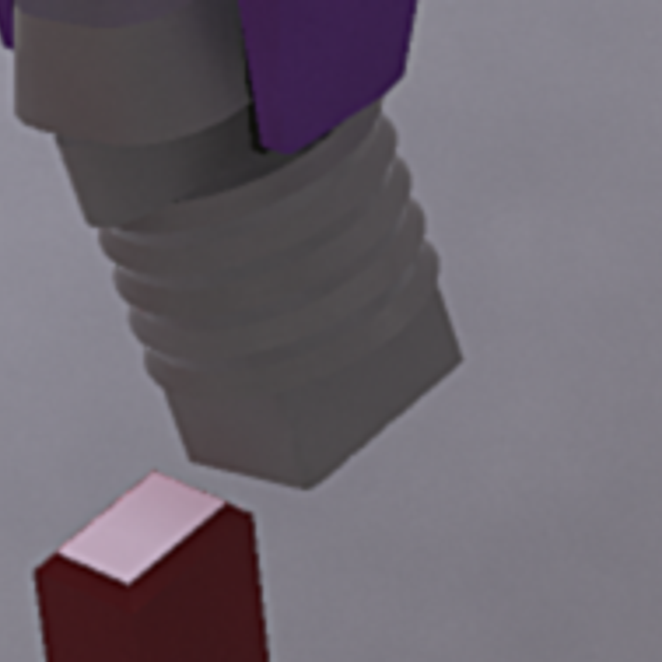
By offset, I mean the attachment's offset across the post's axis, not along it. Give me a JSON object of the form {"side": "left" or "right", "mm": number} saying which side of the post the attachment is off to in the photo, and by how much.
{"side": "right", "mm": 20.5}

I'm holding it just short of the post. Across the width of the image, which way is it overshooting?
To the right.

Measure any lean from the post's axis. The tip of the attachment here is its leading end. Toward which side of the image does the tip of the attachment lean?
Right

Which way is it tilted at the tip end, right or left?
right

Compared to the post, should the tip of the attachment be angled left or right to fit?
Left.

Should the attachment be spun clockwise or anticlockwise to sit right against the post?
anticlockwise

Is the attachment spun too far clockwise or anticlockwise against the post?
clockwise

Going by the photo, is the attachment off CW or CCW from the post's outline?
It's off 3° CW.

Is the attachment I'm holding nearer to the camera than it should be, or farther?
It's farther than it should be.

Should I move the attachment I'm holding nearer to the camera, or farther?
I should move it nearer.

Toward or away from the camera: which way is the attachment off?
Away from the camera

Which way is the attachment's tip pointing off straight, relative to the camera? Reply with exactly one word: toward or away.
toward
